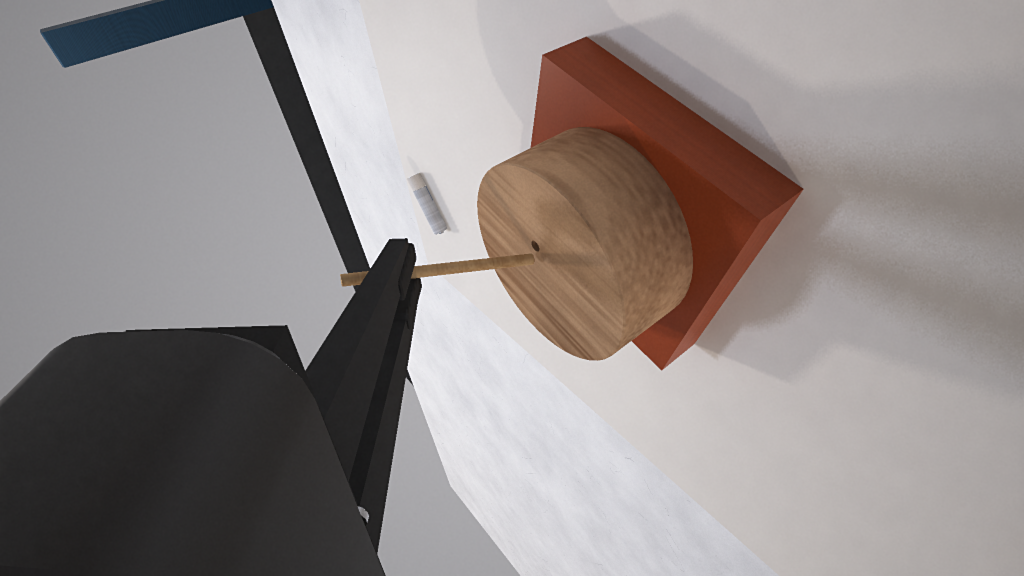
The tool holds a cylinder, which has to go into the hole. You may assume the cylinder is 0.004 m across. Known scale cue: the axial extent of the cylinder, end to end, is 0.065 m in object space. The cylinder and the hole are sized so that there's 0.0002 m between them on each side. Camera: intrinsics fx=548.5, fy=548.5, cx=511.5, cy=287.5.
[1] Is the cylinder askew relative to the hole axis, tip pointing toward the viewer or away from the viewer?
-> Toward
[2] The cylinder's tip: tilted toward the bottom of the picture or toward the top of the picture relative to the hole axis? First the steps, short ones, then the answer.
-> Tip at (532, 259)
50 mm back along its center line: (390, 274)
If it were straight, that would be at (412, 331)
The difference has a component of 60.7 px toward the top of the picture
At about 3.13 px/mm, that's 60.7 / 3.13 = 19.4 mm
Its back end leans asin(19.4 / 50) = 23° that way, so its tip points toward the bottom of the picture
So: Down
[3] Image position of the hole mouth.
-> (535, 246)
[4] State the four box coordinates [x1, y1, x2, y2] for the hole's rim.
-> [531, 240, 539, 251]
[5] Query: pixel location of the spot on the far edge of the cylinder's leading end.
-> (530, 260)
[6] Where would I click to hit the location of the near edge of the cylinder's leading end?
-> (534, 257)
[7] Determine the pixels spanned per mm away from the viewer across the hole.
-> 1.3
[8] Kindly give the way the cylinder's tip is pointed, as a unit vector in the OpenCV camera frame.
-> [0.93, -0.12, 0.34]
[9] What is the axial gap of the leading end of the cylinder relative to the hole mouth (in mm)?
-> 2.4 mm
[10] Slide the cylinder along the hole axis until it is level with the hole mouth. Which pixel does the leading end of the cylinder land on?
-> (537, 255)
